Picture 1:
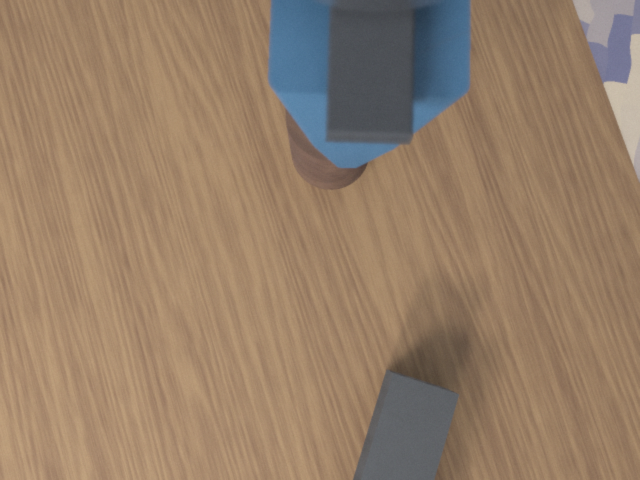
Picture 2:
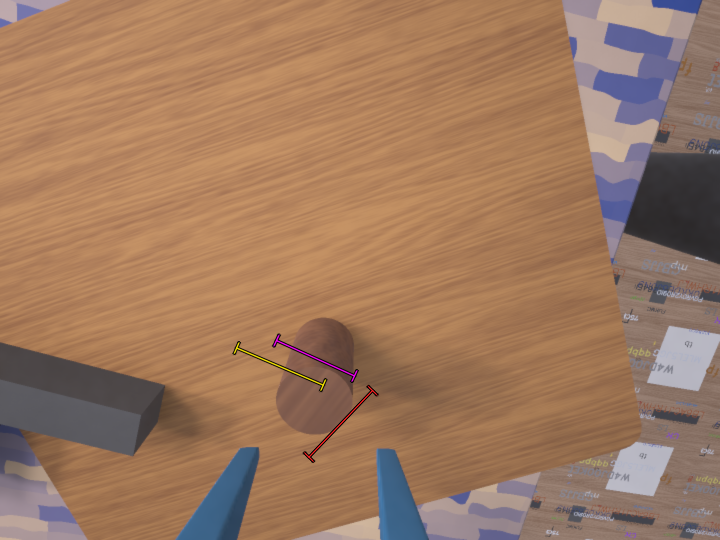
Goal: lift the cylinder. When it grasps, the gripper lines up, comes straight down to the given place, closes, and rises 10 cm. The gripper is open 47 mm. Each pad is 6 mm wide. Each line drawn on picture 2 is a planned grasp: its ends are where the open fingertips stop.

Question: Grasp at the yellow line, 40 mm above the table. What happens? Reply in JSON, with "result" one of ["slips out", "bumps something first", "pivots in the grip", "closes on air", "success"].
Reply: {"result": "bumps something first"}
